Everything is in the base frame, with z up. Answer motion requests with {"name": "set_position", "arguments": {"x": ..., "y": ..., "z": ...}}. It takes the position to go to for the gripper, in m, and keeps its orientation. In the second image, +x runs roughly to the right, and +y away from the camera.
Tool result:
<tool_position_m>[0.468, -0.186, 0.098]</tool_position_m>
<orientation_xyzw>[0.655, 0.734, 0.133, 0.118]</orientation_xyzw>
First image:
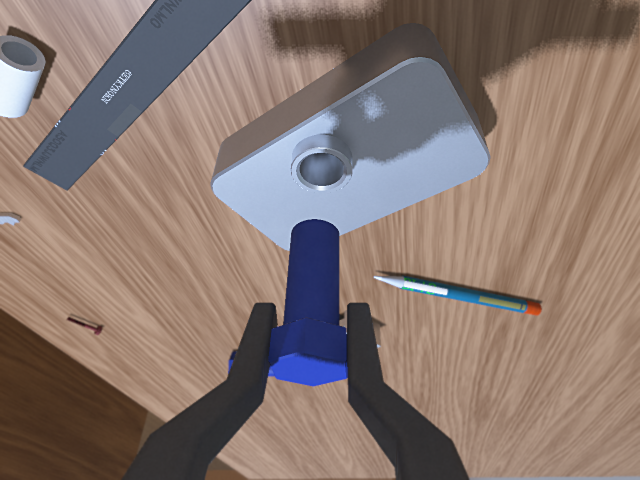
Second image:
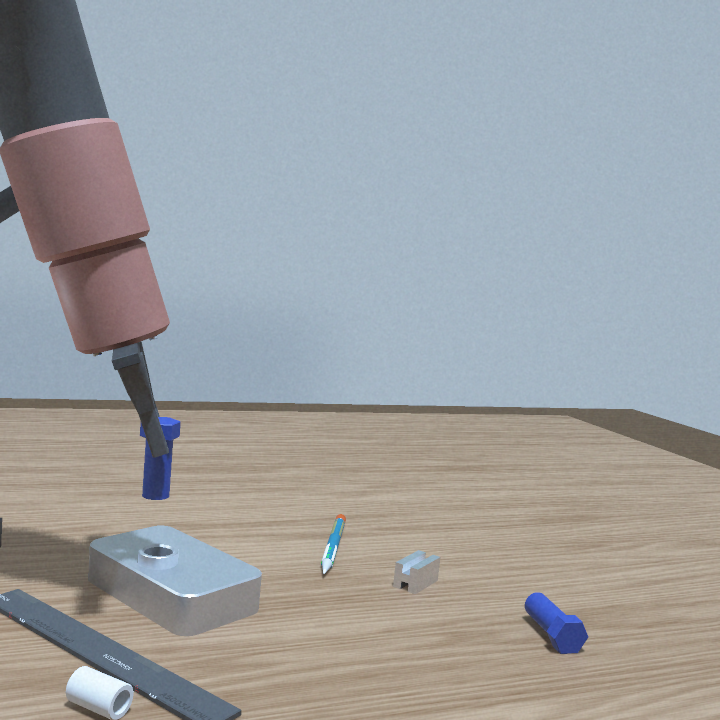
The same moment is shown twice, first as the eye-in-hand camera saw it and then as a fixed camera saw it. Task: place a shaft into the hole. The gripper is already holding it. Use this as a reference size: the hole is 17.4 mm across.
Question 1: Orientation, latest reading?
[0.655, 0.734, 0.133, 0.118]

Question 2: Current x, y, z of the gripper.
[0.468, -0.186, 0.098]
